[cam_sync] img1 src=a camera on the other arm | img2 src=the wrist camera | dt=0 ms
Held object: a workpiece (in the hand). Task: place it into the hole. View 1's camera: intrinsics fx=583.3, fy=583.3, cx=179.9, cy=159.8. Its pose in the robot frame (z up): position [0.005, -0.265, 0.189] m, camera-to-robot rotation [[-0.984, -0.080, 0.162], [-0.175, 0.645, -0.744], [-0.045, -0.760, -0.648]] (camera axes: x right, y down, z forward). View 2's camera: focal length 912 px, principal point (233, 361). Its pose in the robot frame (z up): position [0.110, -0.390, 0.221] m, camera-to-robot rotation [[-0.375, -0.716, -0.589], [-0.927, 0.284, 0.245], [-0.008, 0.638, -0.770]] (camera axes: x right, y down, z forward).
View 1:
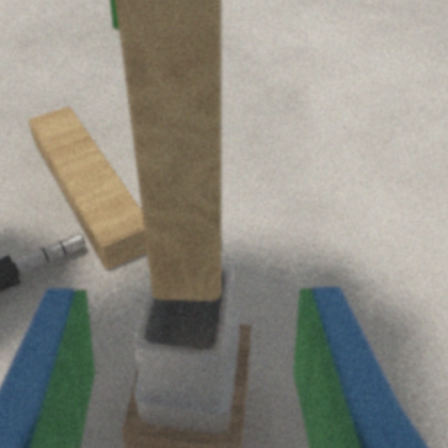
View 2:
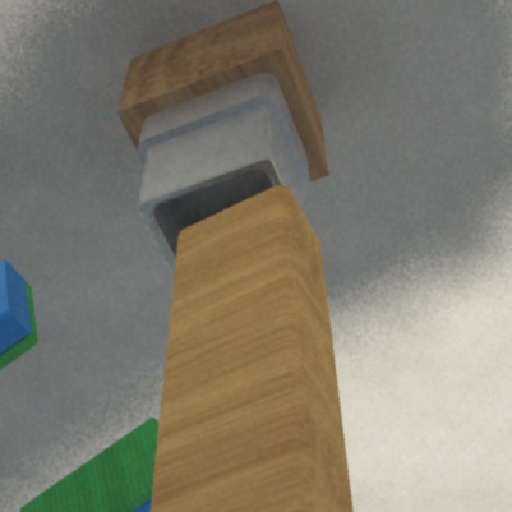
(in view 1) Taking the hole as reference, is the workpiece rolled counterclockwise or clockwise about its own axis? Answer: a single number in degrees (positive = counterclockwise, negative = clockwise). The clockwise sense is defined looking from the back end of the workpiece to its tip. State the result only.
6

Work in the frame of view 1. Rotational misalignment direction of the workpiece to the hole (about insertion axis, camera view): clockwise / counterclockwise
counterclockwise

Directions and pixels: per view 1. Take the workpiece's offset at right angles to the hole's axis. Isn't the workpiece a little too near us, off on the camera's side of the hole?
No

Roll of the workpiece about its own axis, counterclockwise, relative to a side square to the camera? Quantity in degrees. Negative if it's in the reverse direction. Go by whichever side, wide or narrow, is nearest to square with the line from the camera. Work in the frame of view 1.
-6
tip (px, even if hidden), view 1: (188, 264)
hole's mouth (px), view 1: (186, 302)
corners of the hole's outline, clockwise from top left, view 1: (162, 262), (225, 269), (214, 349), (142, 339)
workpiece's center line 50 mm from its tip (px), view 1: (179, 99)
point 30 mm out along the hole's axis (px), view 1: (181, 220)
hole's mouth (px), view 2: (223, 225)
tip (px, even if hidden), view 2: (249, 238)
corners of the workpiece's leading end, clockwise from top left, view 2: (183, 232), (282, 185), (315, 244), (219, 287)
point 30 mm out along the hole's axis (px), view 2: (220, 317)
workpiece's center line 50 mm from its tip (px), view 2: (251, 421)
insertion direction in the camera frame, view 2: [0.01, -0.64, 0.77]
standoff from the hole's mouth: 8.2 mm
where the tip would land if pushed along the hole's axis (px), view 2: (249, 215)
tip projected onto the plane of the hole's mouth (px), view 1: (189, 284)

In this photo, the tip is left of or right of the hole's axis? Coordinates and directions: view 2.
right

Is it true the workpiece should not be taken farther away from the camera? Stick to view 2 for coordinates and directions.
No

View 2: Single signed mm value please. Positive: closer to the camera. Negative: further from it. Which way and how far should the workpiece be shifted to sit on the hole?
-2.2
